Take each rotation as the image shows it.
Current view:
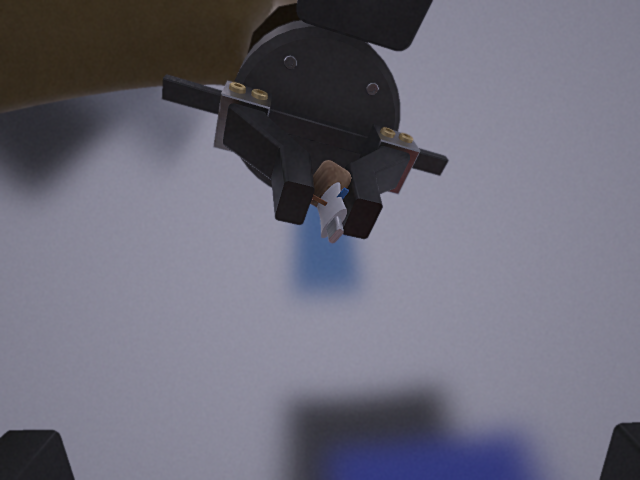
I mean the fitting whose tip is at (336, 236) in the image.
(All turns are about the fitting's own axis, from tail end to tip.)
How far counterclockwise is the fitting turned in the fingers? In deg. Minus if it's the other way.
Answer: -18
